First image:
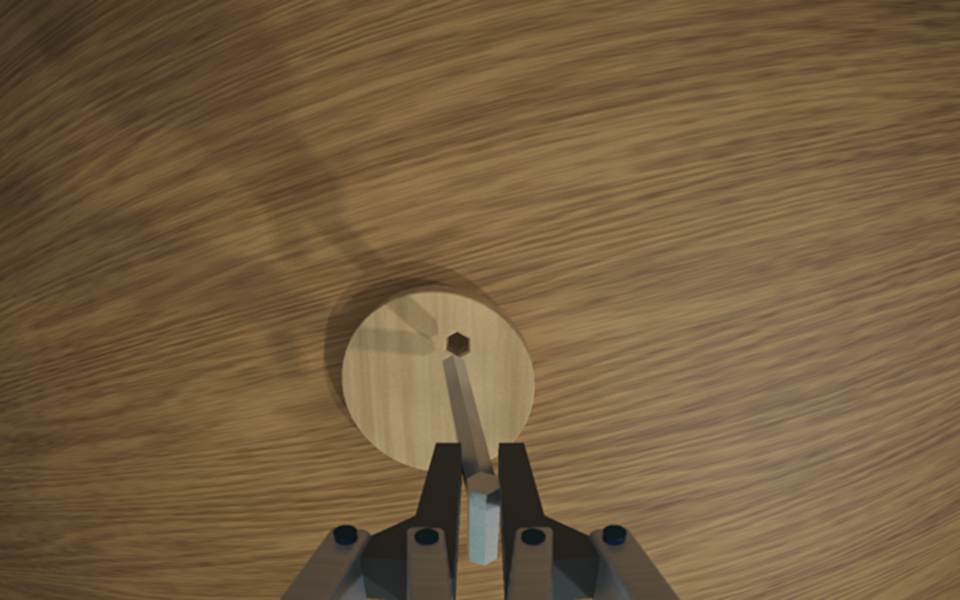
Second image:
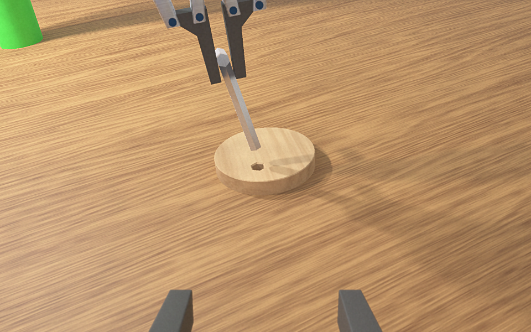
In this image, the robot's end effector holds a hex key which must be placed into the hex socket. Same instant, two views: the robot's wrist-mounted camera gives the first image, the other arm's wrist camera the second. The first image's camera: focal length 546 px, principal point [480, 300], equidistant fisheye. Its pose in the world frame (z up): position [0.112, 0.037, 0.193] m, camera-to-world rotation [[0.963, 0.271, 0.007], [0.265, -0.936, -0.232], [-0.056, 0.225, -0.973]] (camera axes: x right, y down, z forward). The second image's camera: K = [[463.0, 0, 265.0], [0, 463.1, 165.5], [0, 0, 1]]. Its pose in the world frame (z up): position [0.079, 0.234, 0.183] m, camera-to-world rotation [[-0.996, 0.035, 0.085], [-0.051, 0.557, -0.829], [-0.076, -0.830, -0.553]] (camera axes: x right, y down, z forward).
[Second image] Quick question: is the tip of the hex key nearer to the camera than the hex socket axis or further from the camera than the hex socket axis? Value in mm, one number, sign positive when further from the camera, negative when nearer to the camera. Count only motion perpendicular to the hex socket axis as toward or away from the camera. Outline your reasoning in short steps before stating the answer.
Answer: The second image: tip at [255, 148], hex socket at [258, 166]
The first image: tip at [453, 364], hex socket at [456, 344]
Let g be the gap along the axis, d the offset away from the second image's camera, and s the offset to the right in the second image
s ≈ -0.4 mm
In the second image it looks 11.9 mm out along the axis: 0.83 g + 0.55 d = 11.9
In the first image it looks 6.7 mm out along the axis: 0.32 g + 0.94 d + 0.15 s = 6.7
Solving: g = 12.4 mm, d = 3.0 mm
=> 3.0
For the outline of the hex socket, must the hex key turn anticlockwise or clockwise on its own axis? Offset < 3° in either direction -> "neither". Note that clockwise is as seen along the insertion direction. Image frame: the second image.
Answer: neither
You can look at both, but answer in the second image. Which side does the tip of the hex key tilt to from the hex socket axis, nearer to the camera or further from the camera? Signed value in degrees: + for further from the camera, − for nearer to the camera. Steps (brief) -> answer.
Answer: If it were straight, the hex key would be seen about 59° from end-on
It's seen about 68° from end-on
Its tail end leans 68 - 59 = 9° further from the camera, so its tip points nearer to the camera
=> -9
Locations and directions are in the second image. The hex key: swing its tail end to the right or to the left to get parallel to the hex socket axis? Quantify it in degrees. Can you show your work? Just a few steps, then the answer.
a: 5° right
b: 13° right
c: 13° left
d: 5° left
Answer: Tip at [255, 148]
50 mm back along its center line: [229, 78]
If it were straight, that would be at [248, 78]
The difference has a component of 19.1 px to the left
At about 1.64 px/mm, that's 19.1 / 1.64 = 11.6 mm
Its tail end leans asin(11.6 / 50) = 13° that way, so its tip points to the right
=> b
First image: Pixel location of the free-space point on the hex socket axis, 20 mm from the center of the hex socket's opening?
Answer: [450, 363]
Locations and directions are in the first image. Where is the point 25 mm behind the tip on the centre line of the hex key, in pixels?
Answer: [462, 407]
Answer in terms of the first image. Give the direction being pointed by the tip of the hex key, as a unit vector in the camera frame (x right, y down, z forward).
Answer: [-0.15, -0.40, 0.90]
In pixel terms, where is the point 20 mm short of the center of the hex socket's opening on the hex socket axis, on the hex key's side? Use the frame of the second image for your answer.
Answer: [255, 140]
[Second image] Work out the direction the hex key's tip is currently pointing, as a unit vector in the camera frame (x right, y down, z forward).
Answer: [0.32, 0.86, 0.41]
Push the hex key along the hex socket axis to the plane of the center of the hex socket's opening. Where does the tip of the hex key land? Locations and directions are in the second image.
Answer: [257, 163]
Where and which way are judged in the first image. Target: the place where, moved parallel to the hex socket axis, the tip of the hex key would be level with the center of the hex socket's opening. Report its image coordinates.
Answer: [456, 353]
